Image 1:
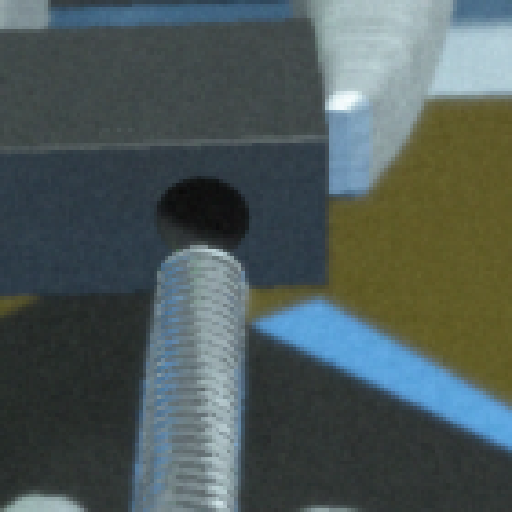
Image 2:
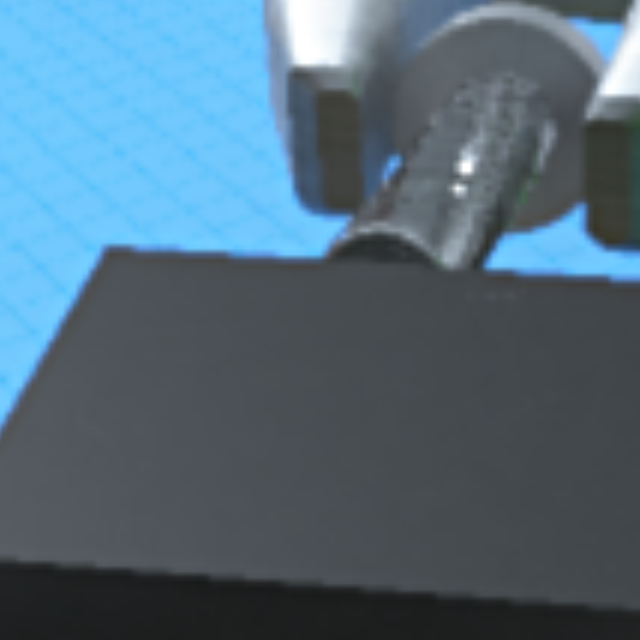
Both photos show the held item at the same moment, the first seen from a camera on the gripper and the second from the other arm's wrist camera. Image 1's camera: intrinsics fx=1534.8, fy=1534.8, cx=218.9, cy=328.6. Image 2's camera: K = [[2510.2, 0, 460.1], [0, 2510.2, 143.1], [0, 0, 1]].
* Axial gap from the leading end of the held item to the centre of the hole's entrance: 10.8 mm
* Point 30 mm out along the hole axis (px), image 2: [433, 149]
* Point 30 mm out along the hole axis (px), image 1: [201, 413]
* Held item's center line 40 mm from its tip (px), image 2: [506, 118]
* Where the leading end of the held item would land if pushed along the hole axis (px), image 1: [202, 217]
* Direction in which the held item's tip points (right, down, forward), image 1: [0.04, -0.69, 0.73]
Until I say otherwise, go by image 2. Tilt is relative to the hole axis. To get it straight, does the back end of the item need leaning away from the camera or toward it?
Toward the camera
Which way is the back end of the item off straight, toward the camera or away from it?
Away from the camera, by 8°.
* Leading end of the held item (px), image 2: [382, 295]
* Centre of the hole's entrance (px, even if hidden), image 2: [347, 397]
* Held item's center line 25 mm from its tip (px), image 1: [185, 501]
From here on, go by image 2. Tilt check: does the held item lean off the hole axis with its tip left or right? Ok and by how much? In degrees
Left, 6°
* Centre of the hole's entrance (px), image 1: [202, 218]
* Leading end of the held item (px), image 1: [201, 279]
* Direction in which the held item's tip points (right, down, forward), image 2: [-0.18, 0.25, -0.95]
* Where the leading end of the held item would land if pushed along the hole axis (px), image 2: [347, 396]
